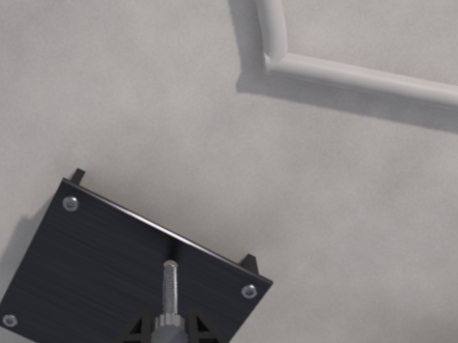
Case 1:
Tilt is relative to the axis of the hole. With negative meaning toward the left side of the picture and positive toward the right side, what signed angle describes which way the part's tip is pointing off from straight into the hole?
-2.7°

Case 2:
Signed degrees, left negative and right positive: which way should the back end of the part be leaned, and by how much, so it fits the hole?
-2.7°

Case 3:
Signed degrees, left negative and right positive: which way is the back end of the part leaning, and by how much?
+2.7°
